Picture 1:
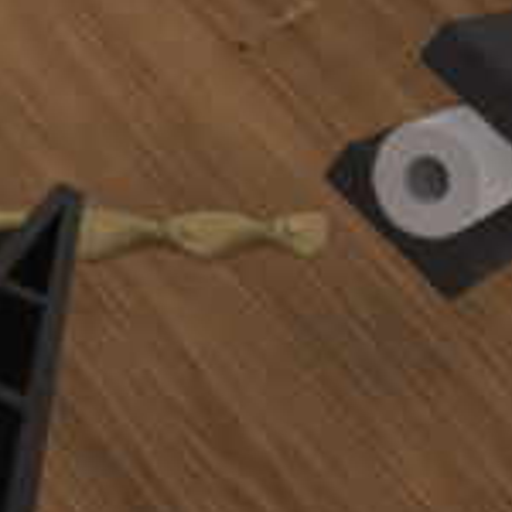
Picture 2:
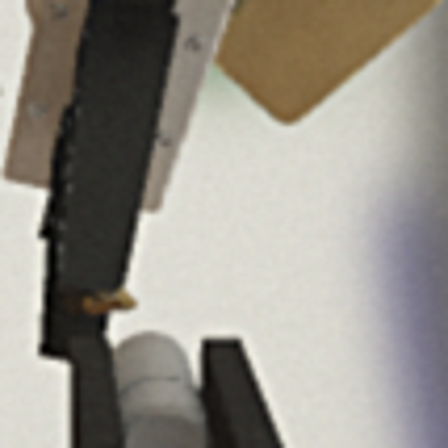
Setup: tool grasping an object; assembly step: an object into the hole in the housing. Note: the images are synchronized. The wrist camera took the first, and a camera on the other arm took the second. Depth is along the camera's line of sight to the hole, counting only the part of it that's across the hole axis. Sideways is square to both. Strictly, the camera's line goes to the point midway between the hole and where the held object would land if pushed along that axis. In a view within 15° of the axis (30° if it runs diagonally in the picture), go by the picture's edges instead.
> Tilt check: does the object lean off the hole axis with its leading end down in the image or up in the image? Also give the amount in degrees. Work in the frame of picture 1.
Down, 19 degrees
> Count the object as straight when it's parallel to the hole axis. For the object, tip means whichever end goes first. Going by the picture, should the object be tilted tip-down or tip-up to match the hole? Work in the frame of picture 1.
tip-up
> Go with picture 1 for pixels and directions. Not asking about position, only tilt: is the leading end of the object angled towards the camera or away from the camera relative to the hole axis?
Towards
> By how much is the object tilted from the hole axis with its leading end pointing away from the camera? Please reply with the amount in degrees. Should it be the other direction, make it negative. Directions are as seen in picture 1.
-19
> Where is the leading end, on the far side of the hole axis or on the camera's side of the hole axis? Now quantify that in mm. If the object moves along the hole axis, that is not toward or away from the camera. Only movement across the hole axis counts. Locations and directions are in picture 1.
Far side, 1.1 mm
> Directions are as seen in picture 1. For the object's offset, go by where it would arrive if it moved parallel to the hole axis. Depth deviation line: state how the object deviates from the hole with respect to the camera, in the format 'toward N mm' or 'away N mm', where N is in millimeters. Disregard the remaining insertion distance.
away 1.1 mm
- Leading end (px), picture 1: [318, 237]
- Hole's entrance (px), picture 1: [426, 180]
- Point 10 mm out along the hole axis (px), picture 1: [391, 196]
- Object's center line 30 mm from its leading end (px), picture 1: [32, 237]
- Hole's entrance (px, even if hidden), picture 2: [147, 367]
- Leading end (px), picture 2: [127, 299]
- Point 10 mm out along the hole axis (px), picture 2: [142, 339]
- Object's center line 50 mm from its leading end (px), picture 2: [77, 303]
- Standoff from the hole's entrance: 26.3 mm
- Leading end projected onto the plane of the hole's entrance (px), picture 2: [139, 366]
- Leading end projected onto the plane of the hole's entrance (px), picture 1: [421, 189]
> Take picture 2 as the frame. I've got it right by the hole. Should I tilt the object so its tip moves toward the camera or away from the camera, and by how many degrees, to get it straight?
Tip away from the camera, 23°
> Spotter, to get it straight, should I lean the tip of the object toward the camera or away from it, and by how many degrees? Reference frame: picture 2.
Away from the camera, 23°
